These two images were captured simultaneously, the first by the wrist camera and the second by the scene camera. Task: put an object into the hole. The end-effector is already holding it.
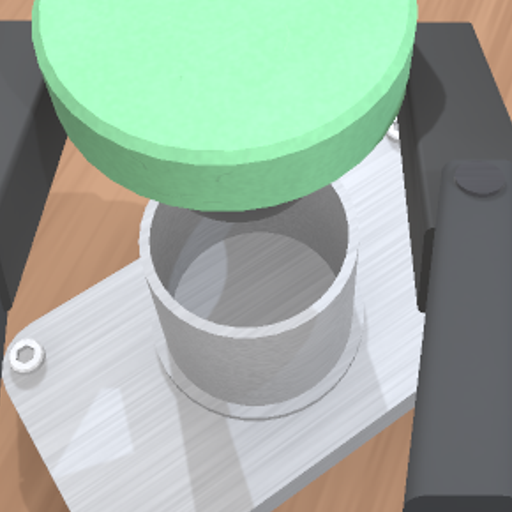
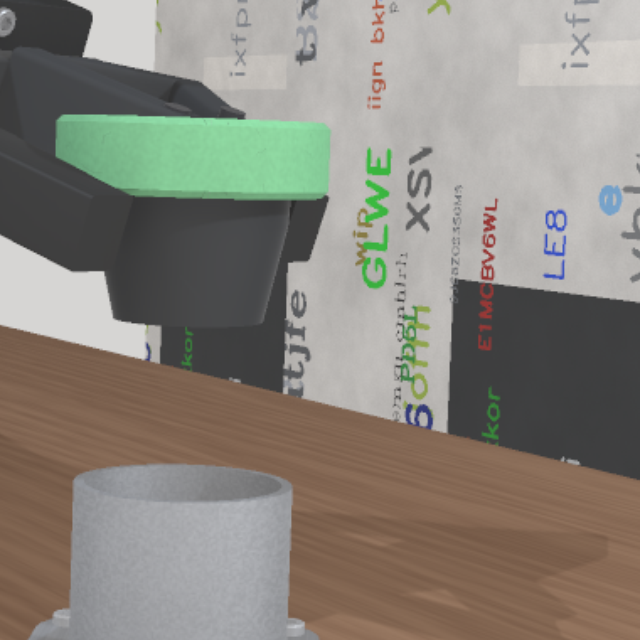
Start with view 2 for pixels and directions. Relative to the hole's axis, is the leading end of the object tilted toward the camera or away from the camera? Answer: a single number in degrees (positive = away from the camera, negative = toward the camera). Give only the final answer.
0
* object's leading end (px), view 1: (240, 145)
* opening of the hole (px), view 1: (249, 232)
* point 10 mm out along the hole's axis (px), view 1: (245, 200)
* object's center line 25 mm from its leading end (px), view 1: (228, 25)
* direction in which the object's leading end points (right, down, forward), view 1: [-0.01, 0.57, 0.82]
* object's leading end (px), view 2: (188, 319)
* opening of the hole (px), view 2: (183, 482)
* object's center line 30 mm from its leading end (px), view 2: (194, 120)
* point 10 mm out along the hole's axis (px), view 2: (185, 417)
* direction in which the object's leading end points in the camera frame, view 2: [-0.03, 1.00, 0.08]
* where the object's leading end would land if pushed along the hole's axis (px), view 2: (182, 482)
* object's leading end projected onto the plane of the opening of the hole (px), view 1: (249, 232)
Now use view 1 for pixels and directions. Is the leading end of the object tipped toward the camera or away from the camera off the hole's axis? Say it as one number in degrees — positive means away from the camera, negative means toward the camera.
0
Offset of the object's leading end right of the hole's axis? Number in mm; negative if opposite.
0.1
